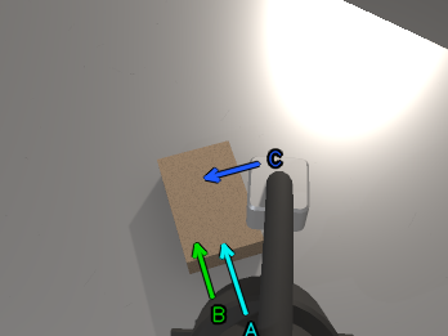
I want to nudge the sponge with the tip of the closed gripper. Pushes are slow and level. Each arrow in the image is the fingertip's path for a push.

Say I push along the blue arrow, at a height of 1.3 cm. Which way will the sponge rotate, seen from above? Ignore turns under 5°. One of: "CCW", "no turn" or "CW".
CCW
